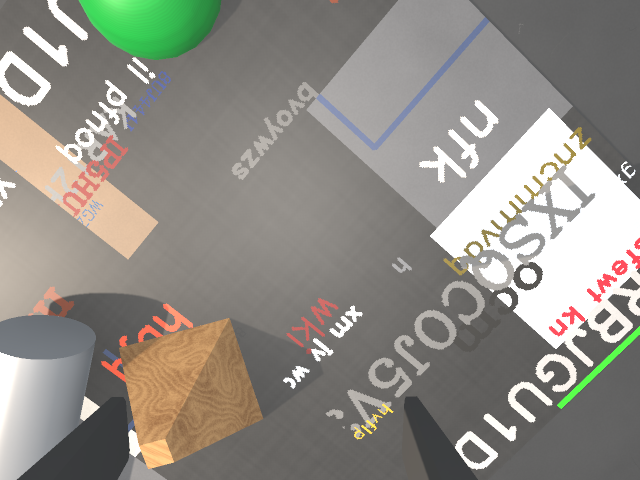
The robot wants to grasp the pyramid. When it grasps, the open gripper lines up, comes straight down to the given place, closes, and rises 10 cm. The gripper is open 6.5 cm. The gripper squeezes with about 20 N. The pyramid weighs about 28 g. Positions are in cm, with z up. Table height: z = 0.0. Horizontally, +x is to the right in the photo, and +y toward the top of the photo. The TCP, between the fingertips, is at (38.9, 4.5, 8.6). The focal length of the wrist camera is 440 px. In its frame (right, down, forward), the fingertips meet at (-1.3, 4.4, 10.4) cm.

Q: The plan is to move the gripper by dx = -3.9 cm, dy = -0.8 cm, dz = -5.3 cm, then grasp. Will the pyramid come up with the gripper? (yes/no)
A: no

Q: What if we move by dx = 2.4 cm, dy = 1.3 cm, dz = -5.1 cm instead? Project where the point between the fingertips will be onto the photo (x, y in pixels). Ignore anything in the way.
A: (349, 300)

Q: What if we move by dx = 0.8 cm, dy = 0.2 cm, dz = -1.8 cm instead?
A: (303, 378)

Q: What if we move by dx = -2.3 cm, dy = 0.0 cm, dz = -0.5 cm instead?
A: (173, 415)

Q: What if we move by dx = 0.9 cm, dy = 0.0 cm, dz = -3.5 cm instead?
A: (307, 358)

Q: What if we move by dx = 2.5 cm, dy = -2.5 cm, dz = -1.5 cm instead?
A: (361, 473)

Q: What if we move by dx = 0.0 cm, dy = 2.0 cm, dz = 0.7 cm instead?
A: (261, 362)

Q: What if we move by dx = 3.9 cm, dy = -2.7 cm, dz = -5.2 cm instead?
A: (389, 404)
